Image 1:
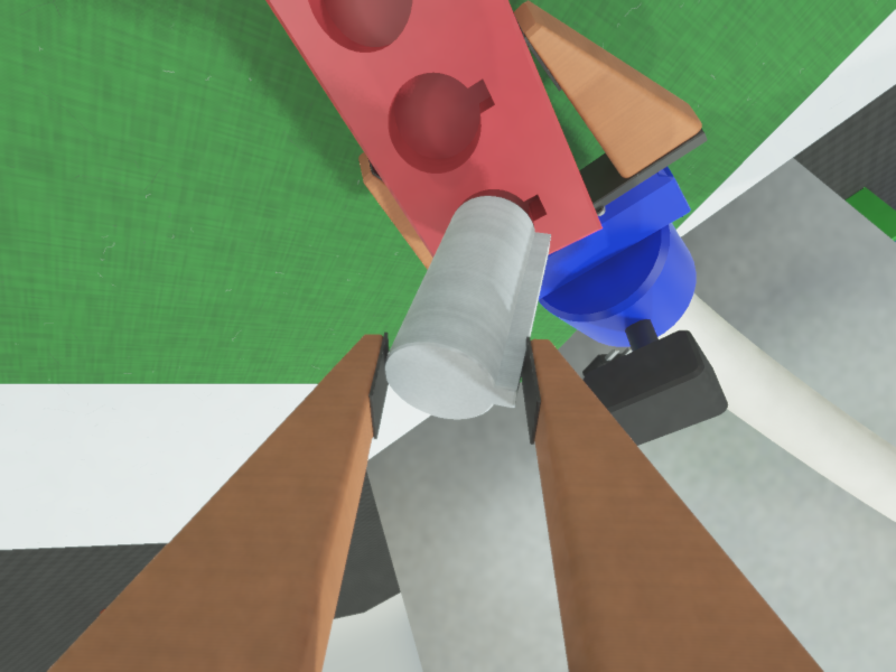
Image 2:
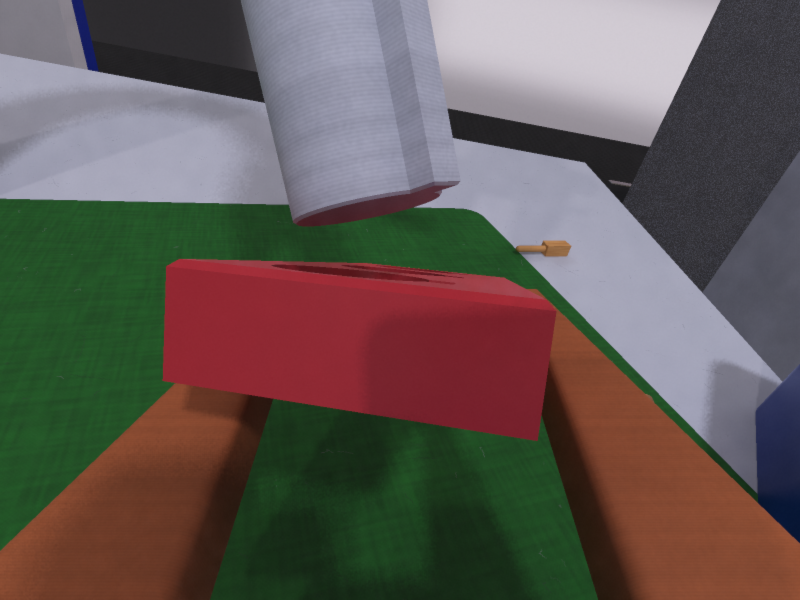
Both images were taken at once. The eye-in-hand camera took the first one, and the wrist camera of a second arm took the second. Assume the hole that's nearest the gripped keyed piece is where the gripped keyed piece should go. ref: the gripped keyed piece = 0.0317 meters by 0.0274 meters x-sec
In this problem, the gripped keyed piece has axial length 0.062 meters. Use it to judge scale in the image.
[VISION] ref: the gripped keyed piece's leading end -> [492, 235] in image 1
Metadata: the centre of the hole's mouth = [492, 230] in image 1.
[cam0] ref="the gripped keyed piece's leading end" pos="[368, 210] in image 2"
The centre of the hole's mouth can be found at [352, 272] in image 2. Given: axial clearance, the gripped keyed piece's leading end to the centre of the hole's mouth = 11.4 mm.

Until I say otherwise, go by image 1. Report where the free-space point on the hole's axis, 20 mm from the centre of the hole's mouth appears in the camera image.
[494, 256]
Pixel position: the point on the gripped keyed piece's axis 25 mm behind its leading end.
[474, 284]
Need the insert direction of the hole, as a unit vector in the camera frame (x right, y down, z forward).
[0.02, -0.59, 0.80]
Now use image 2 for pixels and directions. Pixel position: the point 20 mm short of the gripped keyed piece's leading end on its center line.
[344, 97]
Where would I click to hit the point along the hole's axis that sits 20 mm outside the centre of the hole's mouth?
[362, 157]
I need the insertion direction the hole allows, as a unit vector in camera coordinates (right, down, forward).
[-0.10, 0.99, 0.13]
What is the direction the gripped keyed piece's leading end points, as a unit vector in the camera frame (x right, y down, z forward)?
[0.20, 0.97, 0.13]
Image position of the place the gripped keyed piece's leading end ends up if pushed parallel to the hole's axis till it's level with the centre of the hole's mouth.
[363, 272]
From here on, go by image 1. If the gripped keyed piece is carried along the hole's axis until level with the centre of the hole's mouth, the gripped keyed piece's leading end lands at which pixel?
[491, 221]
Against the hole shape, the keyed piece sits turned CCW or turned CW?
CW
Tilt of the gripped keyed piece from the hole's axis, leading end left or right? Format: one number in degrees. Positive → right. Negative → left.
15
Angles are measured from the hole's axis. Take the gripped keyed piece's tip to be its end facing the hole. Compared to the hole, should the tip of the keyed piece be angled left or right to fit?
Left.
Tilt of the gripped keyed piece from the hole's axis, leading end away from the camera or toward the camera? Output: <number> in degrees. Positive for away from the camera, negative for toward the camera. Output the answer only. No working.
-10
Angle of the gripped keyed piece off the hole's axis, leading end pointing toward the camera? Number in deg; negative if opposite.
10
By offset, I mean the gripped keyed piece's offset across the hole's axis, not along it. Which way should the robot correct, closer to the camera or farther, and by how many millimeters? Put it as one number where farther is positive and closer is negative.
+3.3 mm
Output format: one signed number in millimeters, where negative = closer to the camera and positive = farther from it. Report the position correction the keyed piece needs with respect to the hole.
3.3
